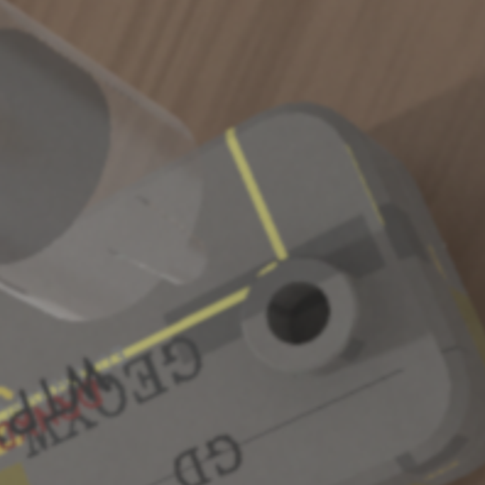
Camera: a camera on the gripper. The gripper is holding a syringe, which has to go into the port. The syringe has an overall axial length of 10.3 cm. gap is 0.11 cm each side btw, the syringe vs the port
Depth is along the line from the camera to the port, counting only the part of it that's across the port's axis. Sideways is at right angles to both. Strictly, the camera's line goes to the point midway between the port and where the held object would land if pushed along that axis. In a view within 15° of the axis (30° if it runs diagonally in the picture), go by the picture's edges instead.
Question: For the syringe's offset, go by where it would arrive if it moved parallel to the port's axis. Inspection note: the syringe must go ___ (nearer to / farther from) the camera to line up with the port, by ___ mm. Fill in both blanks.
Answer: Farther from, 7 mm

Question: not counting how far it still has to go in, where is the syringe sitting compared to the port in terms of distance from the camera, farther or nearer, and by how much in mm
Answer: nearer, 7 mm

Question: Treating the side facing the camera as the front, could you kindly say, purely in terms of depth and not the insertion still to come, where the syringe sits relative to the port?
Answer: In front of it

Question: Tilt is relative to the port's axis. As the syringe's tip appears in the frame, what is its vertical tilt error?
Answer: Tip tilted down

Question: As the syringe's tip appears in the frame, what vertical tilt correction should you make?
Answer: Tip tilted up

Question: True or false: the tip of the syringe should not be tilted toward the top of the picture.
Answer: False

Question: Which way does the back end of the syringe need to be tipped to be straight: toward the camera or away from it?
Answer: The back end needs to be tipped toward the camera.

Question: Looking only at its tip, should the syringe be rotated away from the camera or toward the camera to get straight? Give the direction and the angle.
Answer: Away from the camera, 18.7°

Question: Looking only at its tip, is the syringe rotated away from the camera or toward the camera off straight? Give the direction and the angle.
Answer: Toward the camera, 18.7°
